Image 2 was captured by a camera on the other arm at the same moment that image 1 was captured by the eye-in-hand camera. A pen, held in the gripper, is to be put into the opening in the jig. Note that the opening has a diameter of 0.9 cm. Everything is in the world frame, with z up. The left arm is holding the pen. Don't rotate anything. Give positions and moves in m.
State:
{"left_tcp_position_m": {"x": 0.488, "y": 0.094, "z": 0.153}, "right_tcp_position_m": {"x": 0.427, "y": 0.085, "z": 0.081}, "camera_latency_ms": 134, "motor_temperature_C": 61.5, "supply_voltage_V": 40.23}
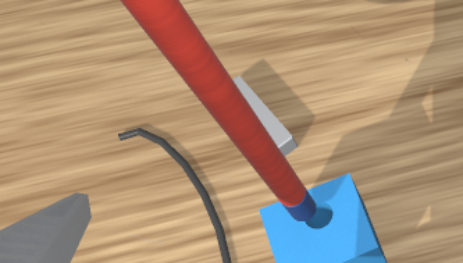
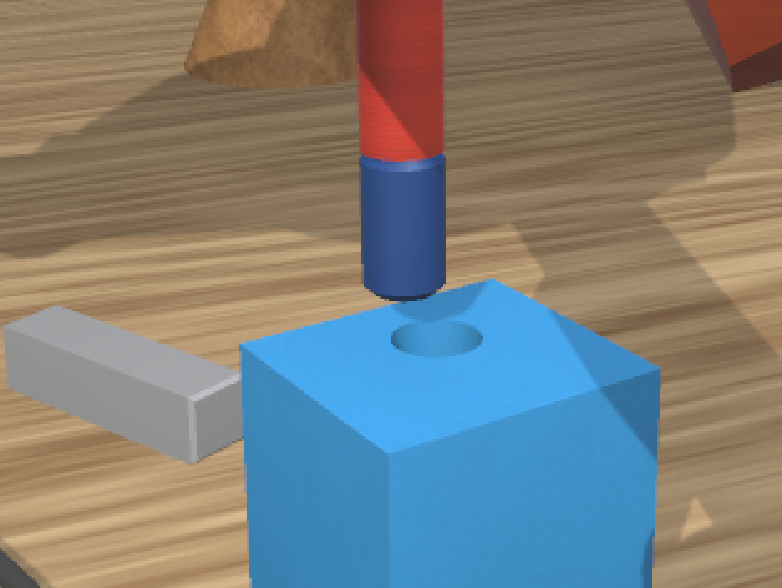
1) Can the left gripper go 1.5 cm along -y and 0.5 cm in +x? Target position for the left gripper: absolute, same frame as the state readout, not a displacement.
{"x": 0.493, "y": 0.079, "z": 0.153}
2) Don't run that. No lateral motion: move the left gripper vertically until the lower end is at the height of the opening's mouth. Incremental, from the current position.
{"x": 0.000, "y": 0.000, "z": -0.005}
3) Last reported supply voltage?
40.23 V
